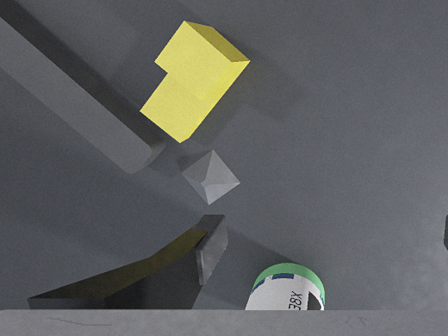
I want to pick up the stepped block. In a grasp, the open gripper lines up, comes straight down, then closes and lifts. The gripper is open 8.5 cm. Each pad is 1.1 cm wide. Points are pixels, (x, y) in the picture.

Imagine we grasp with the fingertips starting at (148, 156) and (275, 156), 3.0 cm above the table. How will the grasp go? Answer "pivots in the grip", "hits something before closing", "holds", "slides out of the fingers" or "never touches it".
never touches it
